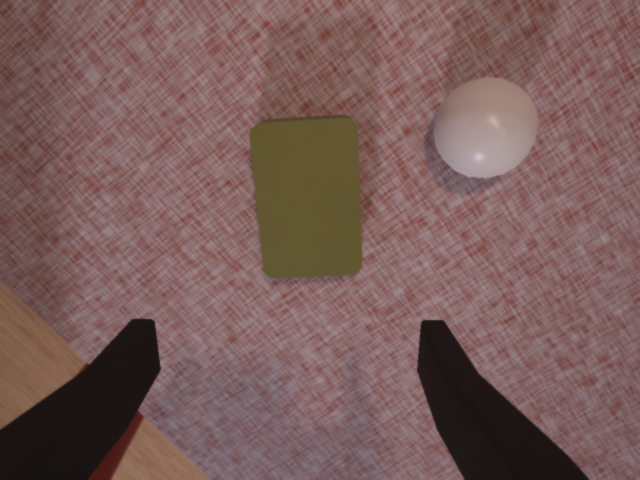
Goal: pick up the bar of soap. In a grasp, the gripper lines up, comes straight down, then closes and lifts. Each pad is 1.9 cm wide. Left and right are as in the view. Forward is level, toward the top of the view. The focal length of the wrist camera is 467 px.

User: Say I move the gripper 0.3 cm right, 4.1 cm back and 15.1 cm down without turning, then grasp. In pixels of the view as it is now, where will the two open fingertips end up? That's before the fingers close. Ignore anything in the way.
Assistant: (247, 276) and (372, 276)

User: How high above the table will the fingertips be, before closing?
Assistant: 1.2 cm

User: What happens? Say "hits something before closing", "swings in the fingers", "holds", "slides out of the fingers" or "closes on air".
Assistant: slides out of the fingers
